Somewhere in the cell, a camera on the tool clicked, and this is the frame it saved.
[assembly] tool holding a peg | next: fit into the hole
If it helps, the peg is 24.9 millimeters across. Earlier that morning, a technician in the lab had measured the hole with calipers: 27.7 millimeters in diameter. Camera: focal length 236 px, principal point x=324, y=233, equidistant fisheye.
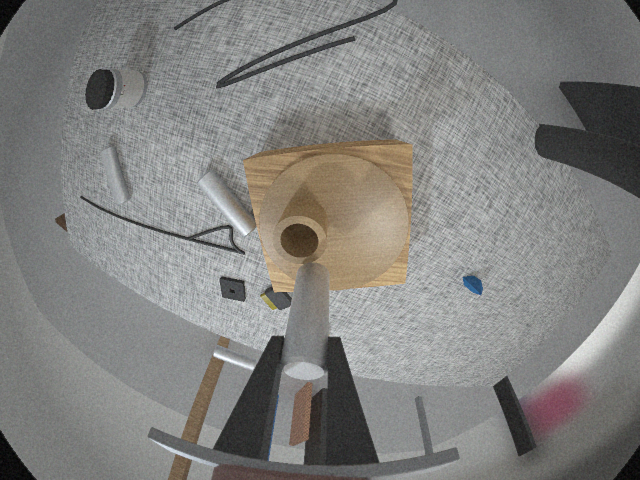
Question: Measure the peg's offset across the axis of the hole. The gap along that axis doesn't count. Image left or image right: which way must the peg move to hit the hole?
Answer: Image left
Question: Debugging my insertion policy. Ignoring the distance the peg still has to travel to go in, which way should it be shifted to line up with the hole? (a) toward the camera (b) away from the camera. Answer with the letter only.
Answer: a
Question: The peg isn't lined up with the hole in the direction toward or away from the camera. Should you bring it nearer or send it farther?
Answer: Nearer
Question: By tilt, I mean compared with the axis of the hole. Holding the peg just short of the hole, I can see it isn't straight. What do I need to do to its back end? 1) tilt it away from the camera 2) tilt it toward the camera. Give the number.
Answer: 2
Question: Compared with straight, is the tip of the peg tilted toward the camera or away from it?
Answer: The tip is tilted 2° toward the camera.
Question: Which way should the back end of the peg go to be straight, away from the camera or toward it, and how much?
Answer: Toward the camera, 2 degrees.
